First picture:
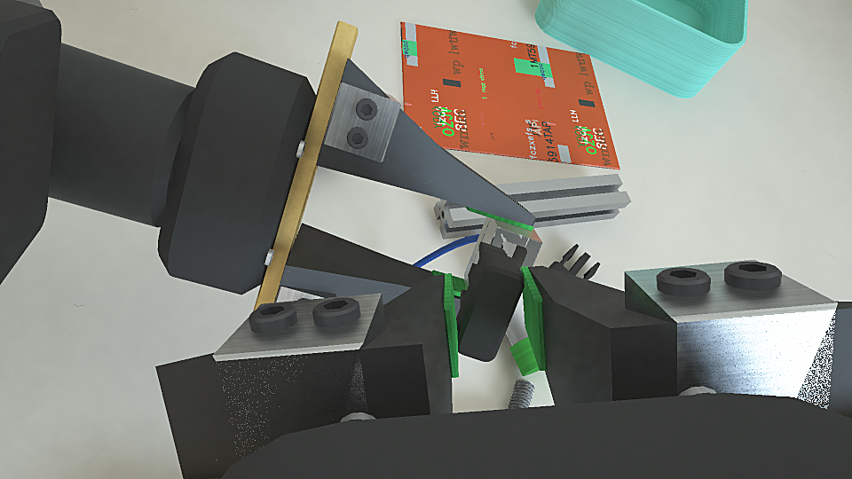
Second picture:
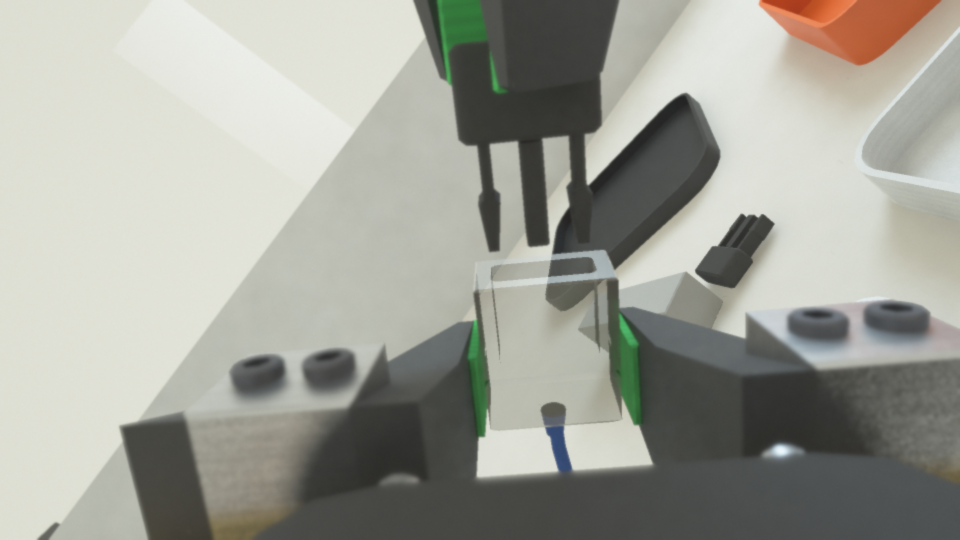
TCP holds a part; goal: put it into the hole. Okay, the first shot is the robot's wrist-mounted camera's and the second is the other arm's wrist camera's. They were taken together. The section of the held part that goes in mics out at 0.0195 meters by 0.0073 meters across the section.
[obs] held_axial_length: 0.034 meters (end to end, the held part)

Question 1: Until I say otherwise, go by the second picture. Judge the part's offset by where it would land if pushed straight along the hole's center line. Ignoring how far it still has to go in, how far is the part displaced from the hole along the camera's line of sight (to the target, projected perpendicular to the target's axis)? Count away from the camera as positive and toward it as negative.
-8.2 mm

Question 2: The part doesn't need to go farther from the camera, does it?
Yes, it does.

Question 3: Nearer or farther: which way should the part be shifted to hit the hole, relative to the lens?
Farther

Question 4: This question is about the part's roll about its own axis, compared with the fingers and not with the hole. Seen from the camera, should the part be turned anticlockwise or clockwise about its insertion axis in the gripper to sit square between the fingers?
Anticlockwise

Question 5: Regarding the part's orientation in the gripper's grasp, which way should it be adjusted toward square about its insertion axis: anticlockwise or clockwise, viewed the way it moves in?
Anticlockwise
